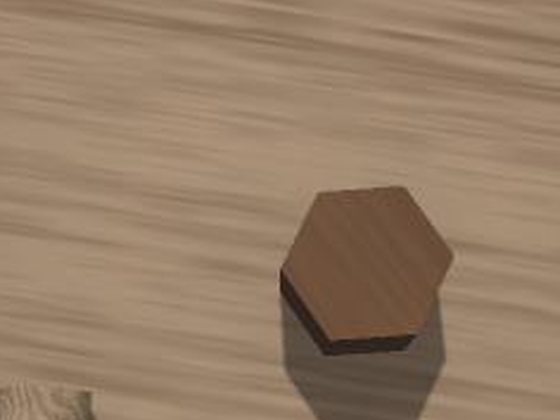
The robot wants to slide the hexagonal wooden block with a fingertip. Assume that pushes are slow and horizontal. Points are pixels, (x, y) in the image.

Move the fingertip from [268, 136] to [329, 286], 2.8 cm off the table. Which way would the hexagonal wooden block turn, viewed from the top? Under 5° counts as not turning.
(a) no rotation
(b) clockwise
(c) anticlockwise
c
